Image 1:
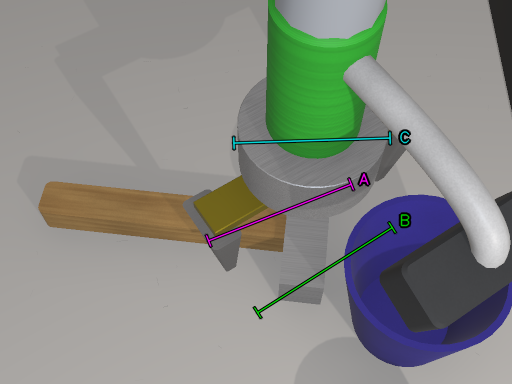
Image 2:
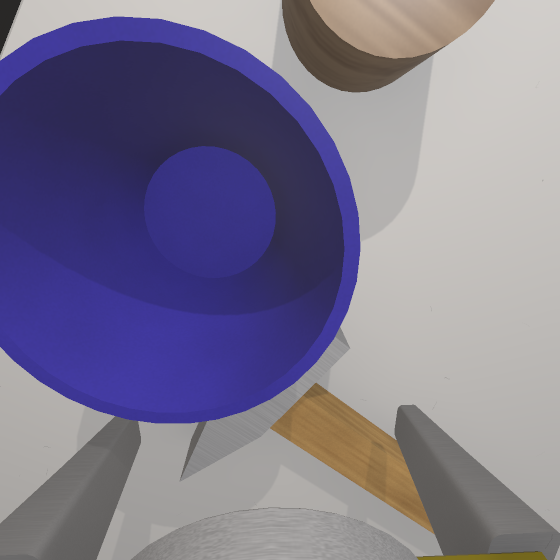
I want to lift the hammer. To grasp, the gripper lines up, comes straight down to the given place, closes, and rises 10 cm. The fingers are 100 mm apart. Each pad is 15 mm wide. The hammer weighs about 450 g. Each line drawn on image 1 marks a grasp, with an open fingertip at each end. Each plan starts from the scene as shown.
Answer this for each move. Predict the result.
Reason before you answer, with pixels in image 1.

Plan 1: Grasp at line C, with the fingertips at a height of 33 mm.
Open fingertips: (233, 143) and (390, 138)
Way in: clear.
Between the pads: nothing. They close 7 mm short of it.
Answer: The fingers miss it, and close on air.

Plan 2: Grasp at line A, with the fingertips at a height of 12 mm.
Open fingertips: (208, 240) and (351, 184)
Way in: a finger hits the hammer at (204, 229).
Answer: A finger hits the hammer on the way in.
